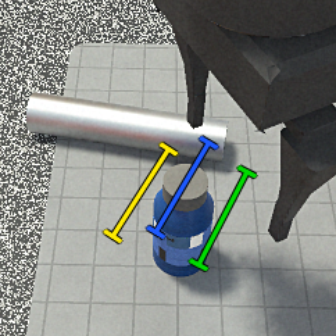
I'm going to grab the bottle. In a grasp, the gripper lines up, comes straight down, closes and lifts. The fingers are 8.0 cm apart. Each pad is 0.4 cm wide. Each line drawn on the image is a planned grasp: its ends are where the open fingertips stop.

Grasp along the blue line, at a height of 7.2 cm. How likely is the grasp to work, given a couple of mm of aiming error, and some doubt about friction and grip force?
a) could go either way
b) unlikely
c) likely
c
